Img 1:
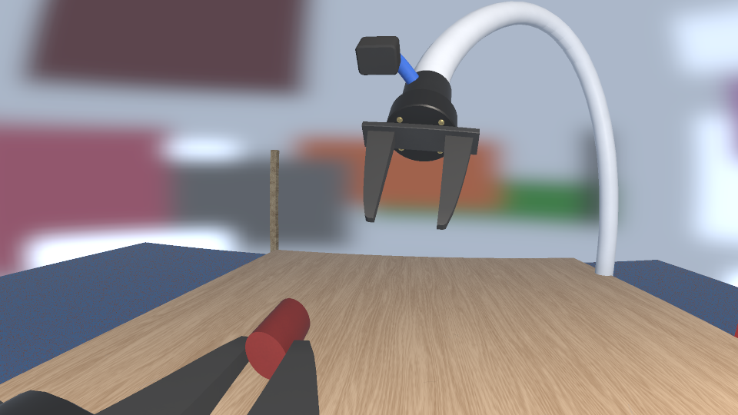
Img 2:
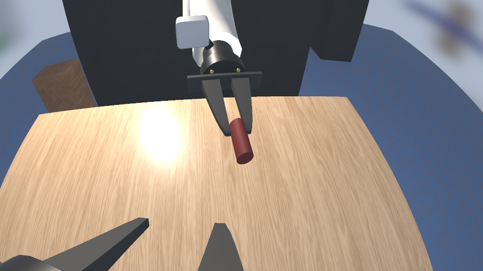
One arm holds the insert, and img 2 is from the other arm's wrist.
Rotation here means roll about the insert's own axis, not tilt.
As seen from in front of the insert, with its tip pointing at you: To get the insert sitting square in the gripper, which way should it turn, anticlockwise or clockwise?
anticlockwise

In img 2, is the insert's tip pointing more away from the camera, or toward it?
toward

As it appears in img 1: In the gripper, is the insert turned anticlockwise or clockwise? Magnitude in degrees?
anticlockwise, 21°

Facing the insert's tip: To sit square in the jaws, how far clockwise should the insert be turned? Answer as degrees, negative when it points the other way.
-21
